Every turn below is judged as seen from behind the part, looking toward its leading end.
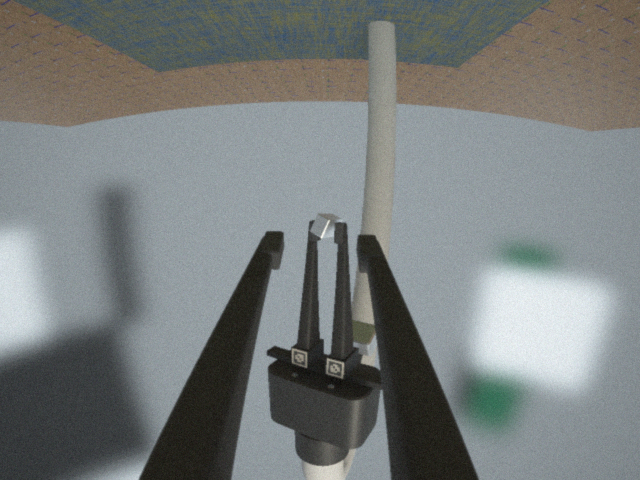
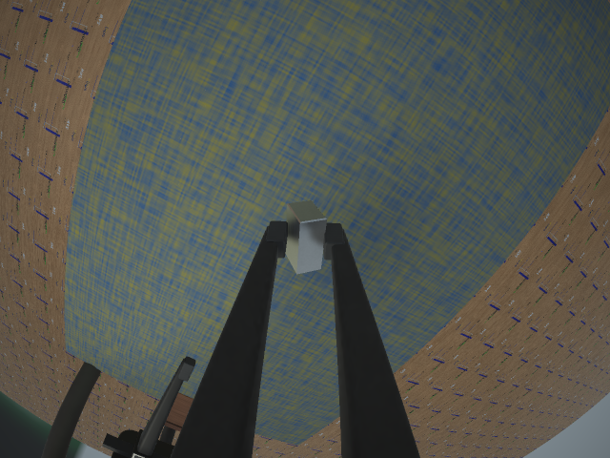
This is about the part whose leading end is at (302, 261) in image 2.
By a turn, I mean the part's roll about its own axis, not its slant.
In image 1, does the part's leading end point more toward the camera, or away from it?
toward

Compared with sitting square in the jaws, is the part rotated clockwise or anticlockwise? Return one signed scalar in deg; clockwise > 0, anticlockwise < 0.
-23

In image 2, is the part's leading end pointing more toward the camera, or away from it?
away
